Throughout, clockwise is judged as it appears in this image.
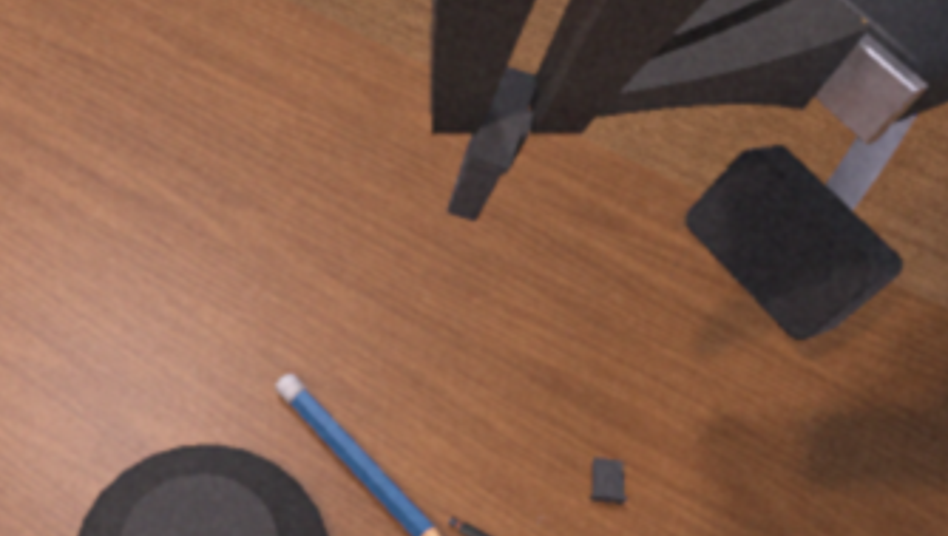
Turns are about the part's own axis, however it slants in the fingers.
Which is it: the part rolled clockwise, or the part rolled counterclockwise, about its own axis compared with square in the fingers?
Clockwise
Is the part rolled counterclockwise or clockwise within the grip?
Clockwise
